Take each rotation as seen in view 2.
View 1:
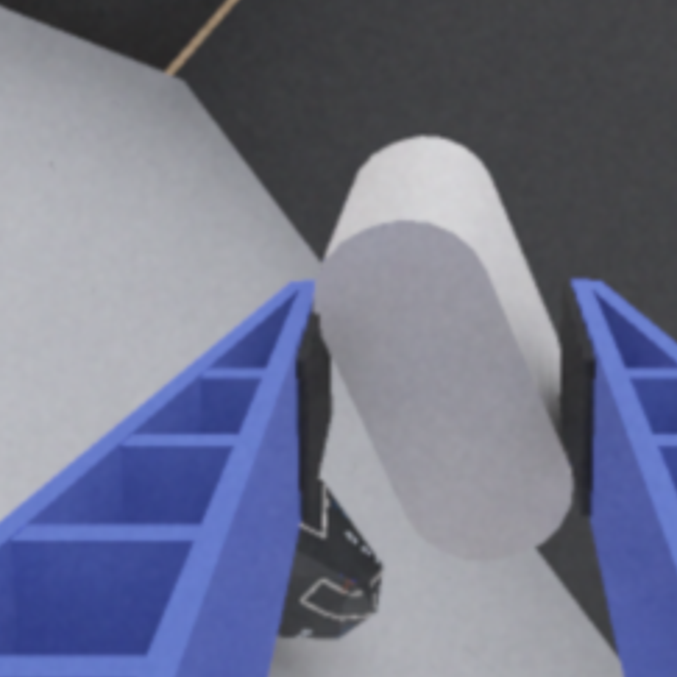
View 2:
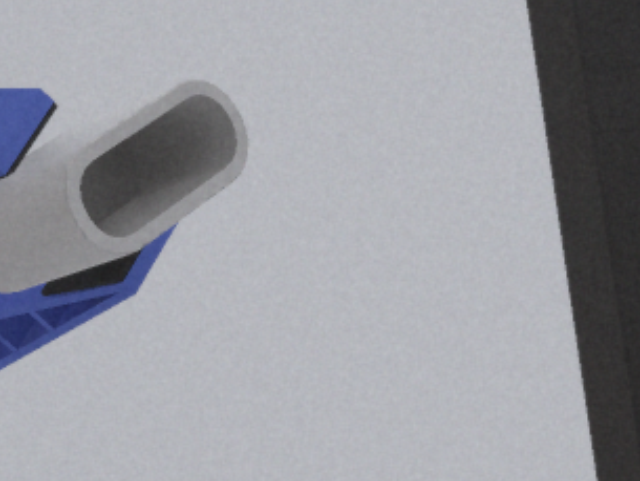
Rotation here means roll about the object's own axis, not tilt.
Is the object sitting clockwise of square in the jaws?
Yes
